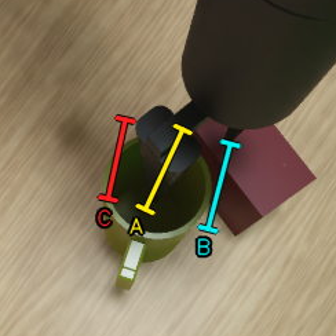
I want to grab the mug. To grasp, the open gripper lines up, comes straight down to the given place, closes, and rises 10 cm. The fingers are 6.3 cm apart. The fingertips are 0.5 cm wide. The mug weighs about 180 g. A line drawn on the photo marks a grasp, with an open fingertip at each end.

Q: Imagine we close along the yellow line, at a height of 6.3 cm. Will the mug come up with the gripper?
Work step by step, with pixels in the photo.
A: Open fingertips: (145, 209) and (182, 129)
Way in: clear.
The fingers overlap it by 2.0 cm from their tips.
Width at the pads: 0.3 cm
Once gripped, the pads press on it head-on.
Weight: about 180 g
Center of mass: (145, 217), 3.9 cm horizontally from the middle of where it's gripped
The pads can hold that.
Answer: Yes.
